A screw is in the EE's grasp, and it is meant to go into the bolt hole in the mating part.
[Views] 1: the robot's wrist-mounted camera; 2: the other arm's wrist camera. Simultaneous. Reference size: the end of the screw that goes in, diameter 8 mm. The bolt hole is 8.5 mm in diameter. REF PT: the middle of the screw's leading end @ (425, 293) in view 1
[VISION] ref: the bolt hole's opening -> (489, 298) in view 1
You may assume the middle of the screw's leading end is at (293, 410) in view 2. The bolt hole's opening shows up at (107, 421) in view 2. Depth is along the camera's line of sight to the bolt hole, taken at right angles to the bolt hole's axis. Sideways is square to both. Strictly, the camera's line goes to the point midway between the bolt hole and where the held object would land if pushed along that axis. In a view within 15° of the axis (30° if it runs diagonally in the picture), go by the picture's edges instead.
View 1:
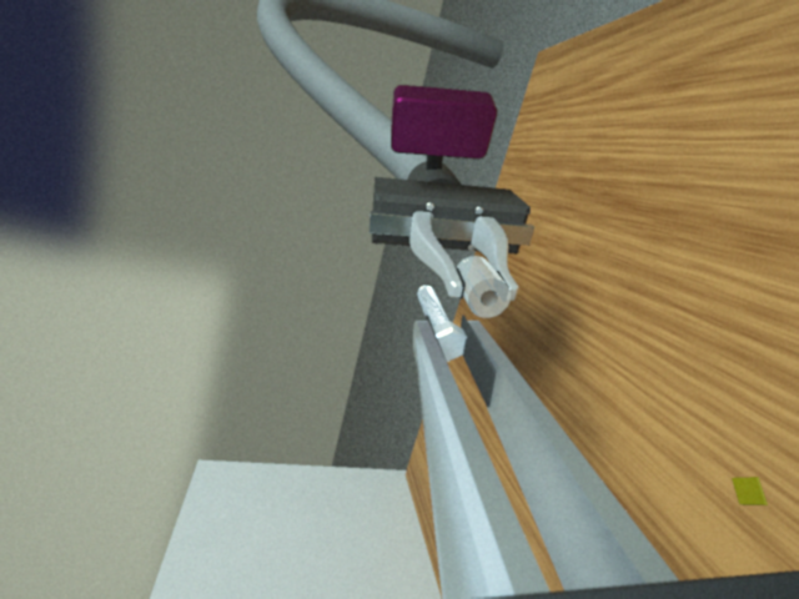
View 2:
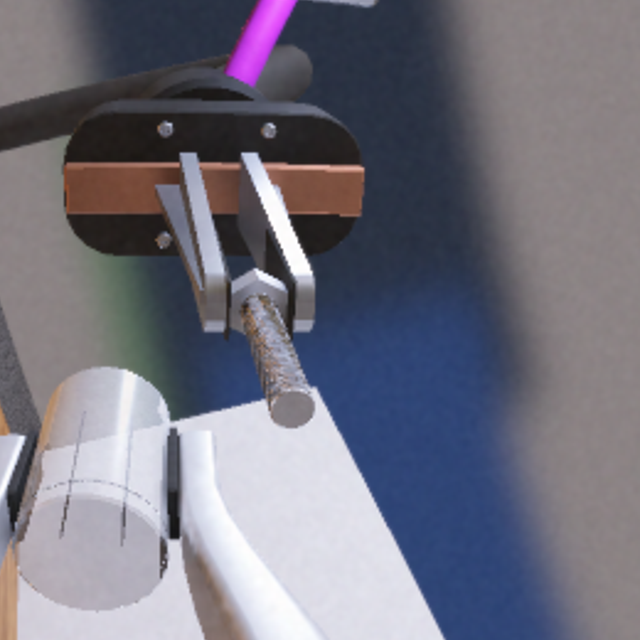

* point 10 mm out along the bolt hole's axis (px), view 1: (495, 307)
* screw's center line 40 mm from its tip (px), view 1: (444, 335)
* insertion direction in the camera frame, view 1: [-0.06, -0.43, 0.90]
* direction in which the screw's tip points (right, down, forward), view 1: [-0.11, -0.43, 0.90]
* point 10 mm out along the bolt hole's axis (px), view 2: (111, 392)
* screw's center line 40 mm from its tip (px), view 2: (259, 313)
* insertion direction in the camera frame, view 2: [0.03, 0.41, -0.91]
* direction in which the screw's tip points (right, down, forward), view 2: [0.07, 0.41, -0.91]
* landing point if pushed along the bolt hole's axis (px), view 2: (293, 411)
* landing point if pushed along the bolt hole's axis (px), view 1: (425, 292)
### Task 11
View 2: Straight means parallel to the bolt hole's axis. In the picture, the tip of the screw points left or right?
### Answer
right
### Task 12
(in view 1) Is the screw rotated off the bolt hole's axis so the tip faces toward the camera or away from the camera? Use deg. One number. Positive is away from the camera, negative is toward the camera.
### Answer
-1
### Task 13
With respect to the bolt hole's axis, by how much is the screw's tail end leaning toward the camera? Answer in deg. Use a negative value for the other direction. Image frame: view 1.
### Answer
-1
